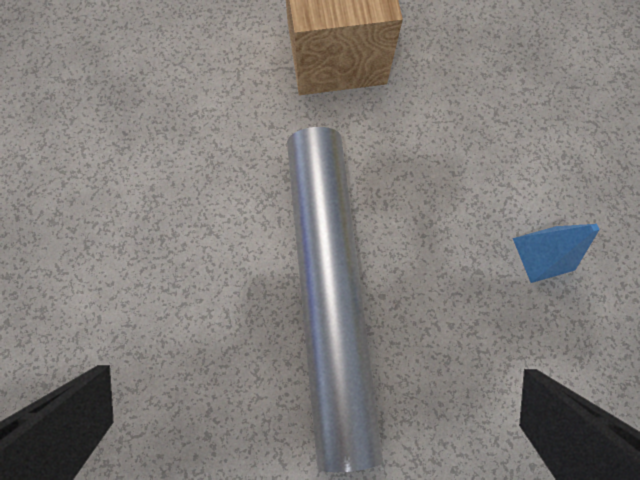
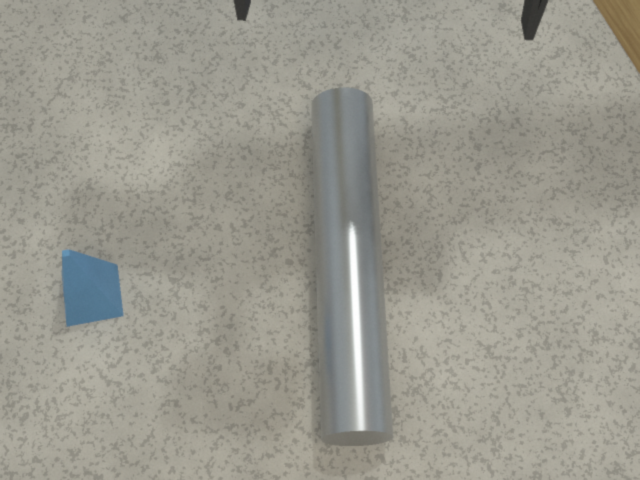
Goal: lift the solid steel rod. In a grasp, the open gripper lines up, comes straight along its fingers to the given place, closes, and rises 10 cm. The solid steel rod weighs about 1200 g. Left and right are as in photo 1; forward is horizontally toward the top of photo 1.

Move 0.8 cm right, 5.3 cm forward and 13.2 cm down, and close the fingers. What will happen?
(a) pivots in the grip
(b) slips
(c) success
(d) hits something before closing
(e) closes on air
c
